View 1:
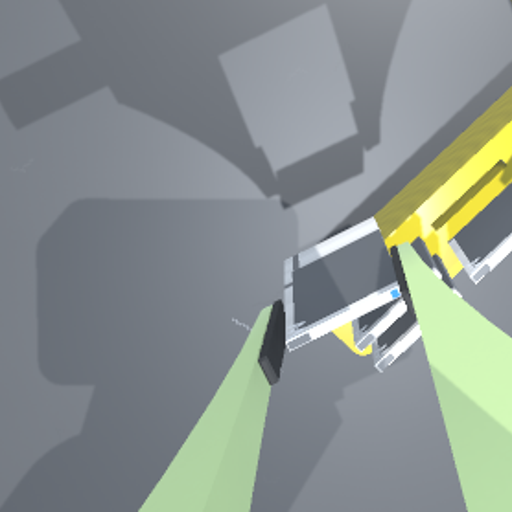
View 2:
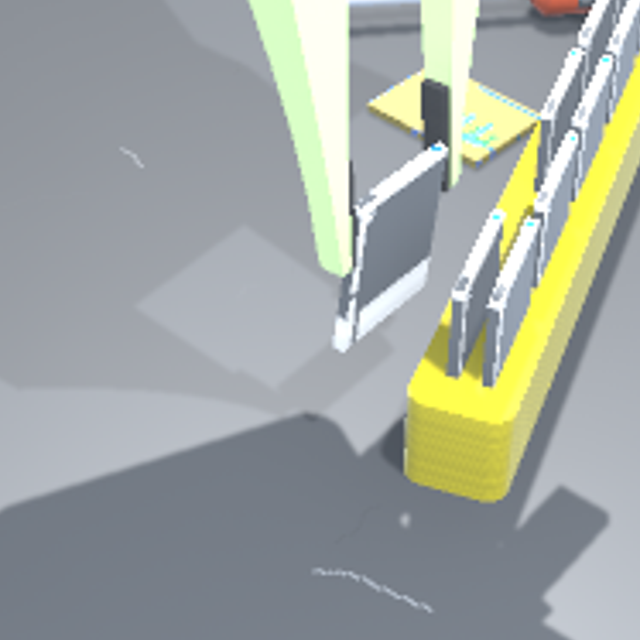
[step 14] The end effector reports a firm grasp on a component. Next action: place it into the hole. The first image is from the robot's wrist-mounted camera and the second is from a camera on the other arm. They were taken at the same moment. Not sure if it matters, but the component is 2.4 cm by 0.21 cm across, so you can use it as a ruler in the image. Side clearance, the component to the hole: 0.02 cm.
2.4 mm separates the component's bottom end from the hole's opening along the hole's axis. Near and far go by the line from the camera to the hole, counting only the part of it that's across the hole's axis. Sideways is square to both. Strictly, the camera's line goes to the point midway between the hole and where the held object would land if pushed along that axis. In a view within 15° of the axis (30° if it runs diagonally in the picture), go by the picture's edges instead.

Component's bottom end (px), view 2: [379, 315]

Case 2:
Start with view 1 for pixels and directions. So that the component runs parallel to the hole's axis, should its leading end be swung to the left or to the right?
Right

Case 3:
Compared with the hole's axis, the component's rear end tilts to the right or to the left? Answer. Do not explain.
Right
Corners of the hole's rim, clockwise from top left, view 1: [430, 225], [501, 158], [507, 165], [436, 231]
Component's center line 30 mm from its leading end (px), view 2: [399, 184]
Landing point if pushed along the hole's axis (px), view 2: [379, 325]
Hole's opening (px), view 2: [515, 241]
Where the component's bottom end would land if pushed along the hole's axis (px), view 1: [330, 238]
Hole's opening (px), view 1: [468, 195]
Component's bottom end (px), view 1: [330, 241]
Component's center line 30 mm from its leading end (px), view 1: [345, 311]
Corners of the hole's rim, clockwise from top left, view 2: [527, 203], [539, 206], [504, 281], [491, 278]
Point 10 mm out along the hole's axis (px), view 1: [481, 208]

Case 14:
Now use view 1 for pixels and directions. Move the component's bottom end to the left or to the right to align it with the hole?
Right
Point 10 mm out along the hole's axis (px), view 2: [520, 199]

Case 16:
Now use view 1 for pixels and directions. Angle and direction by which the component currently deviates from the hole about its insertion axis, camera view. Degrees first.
18° clockwise

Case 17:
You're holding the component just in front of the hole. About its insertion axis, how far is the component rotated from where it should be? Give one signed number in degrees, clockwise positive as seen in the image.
+18°

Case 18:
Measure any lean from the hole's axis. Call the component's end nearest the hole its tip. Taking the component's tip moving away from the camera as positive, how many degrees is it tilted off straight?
-4°

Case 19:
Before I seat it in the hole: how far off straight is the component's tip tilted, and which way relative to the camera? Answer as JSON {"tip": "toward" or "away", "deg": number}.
{"tip": "toward", "deg": 4}

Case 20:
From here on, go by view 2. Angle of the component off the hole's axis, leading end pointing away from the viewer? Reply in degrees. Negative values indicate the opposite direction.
1
